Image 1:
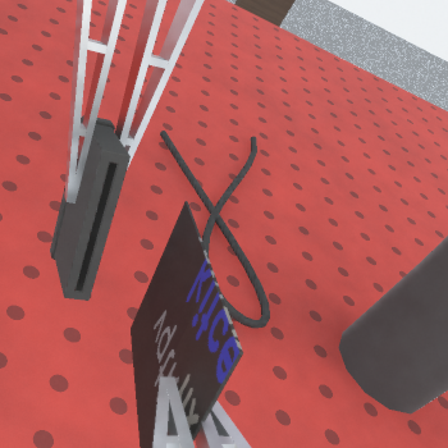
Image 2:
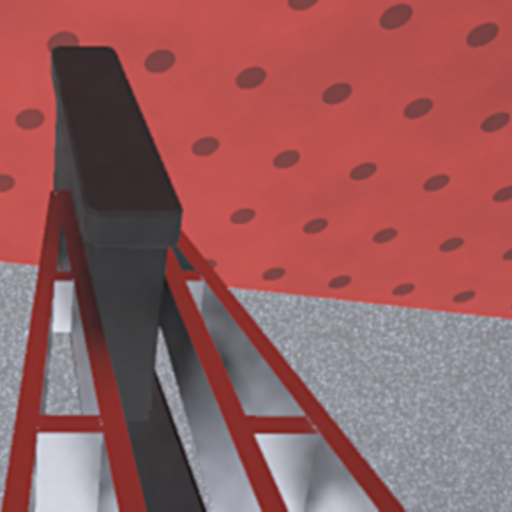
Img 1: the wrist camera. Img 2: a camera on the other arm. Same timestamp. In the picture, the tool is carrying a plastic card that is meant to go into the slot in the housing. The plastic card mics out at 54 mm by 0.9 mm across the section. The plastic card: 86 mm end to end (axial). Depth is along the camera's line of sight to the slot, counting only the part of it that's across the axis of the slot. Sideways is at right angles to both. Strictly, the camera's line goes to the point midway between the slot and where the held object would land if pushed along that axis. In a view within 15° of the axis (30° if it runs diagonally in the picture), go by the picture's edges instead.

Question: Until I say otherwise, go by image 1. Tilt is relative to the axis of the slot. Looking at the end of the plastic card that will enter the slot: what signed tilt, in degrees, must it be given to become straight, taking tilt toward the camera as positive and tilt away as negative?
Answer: 6.7°
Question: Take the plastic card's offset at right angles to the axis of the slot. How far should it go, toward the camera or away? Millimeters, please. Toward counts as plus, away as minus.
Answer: +9 mm
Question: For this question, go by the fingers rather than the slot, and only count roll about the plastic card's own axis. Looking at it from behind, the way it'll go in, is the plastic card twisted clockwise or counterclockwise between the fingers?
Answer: clockwise
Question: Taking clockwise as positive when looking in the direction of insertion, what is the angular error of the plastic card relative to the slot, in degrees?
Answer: 4.0°
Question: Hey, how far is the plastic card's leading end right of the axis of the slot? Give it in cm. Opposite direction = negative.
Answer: +1.5
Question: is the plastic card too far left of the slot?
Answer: no
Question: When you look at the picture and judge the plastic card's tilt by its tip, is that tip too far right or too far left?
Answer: The tip is too far right.
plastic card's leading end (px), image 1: (157, 268)
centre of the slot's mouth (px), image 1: (95, 231)
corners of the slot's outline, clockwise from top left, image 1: (110, 163), (117, 164), (82, 291), (75, 291)
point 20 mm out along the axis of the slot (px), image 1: (104, 256)
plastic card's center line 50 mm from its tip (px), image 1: (172, 351)
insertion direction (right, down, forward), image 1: [-0.17, -0.54, 0.83]
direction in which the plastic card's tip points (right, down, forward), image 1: [0.01, -0.50, 0.86]
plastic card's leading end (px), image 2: (168, 408)
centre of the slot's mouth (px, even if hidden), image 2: (91, 296)
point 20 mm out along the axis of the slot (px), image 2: (86, 372)
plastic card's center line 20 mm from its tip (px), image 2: (143, 474)
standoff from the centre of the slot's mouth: 2.8 cm
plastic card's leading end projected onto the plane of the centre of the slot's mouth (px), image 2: (181, 303)
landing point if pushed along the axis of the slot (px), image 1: (138, 233)
